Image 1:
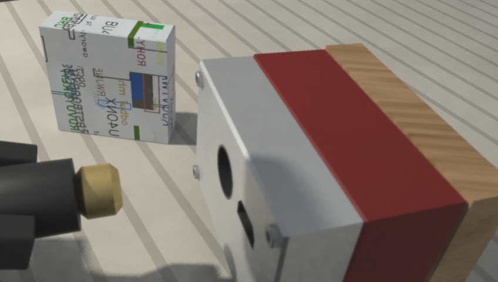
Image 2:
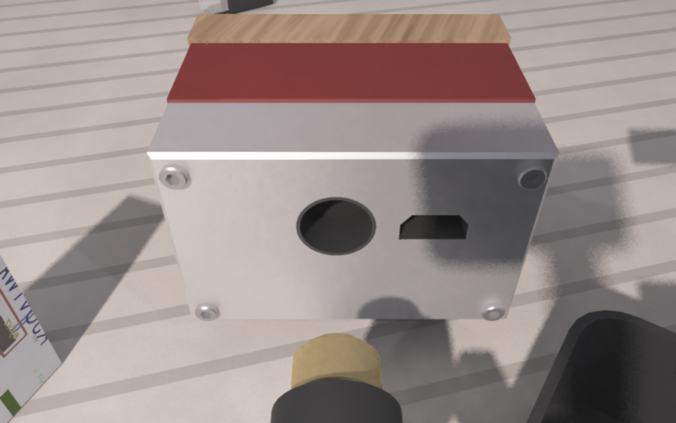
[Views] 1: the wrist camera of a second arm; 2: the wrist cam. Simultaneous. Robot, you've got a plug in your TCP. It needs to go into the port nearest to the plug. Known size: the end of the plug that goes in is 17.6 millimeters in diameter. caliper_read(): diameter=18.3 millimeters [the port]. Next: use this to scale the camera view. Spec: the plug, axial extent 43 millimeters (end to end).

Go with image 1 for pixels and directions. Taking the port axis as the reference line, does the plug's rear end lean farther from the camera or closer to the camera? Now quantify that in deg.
0 degrees

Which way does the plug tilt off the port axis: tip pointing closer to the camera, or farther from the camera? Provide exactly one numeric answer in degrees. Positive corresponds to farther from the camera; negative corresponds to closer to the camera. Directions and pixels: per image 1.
0

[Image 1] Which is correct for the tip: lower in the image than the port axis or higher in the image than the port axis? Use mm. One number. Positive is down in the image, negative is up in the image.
0.1
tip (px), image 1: [120, 187]
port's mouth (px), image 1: [224, 171]
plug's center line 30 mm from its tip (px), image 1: [22, 202]
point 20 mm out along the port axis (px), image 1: [169, 180]
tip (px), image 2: [336, 351]
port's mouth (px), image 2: [336, 227]
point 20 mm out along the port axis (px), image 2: [336, 288]
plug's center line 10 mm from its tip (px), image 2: [336, 395]
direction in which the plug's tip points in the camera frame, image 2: [0.00, -0.66, 0.75]
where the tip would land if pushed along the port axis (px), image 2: [336, 227]
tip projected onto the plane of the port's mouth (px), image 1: [224, 172]
